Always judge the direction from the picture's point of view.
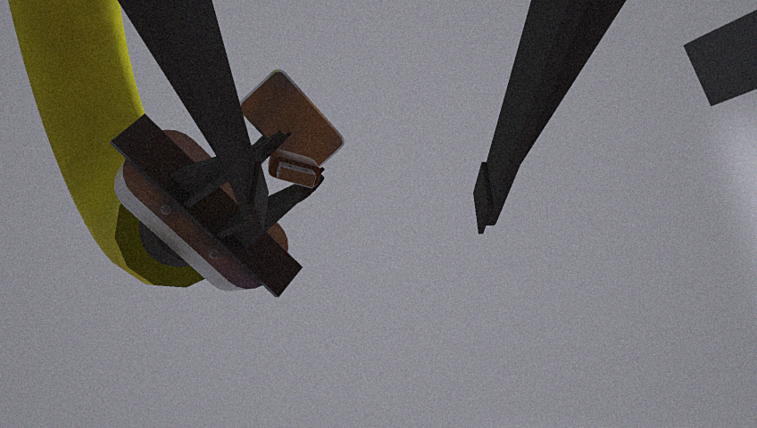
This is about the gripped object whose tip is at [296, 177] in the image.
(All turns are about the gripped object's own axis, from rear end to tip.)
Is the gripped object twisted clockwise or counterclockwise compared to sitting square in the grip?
Counterclockwise
